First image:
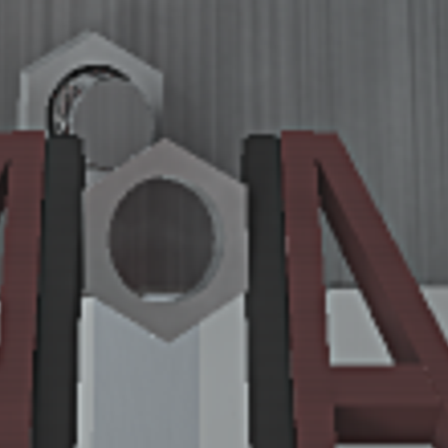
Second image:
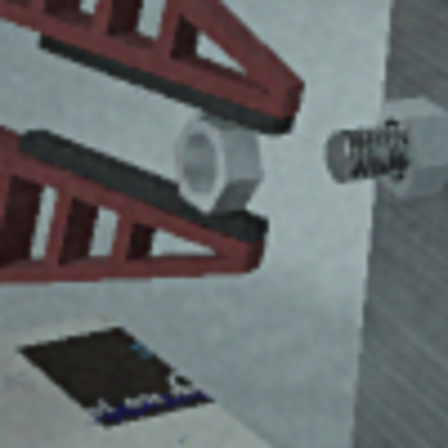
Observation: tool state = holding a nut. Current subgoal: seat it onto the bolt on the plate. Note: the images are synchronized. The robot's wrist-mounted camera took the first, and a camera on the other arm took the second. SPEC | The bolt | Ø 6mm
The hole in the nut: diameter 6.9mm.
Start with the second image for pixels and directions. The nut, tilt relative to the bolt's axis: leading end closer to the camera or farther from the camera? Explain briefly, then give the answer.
If it were straight, the nut would be seen about 65° from end-on
It's seen about 56° from end-on
Its back end leans 65 - 56 = 9° closer to the camera, so its leading end points farther from the camera
Answer: farther
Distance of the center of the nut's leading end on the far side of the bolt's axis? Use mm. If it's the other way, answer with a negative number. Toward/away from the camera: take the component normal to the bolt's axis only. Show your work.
Leading end at (238, 160), bolt at (336, 157)
Gap along the axis ≈ 9.2 mm
Pushed straight on, it lands at (311, 151)
Its miss has a component of 24.6 px farther from the camera
Scale that way ≈ 4.16 px/mm
Offset = 24.6 / 4.16 = 5.9 mm
Answer: 5.9
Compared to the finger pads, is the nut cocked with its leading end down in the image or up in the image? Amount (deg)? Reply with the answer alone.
5° up
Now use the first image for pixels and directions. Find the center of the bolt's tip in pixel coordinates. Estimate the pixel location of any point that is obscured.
(112, 125)
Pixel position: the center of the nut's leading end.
(158, 238)
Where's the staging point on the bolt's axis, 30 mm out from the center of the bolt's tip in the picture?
(207, 174)
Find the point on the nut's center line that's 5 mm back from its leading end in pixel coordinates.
(166, 238)
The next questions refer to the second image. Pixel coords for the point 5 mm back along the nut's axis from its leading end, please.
(200, 163)
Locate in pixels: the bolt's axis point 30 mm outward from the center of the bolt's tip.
(84, 189)
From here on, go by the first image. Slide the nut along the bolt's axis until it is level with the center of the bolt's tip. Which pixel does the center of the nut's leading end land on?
(133, 219)
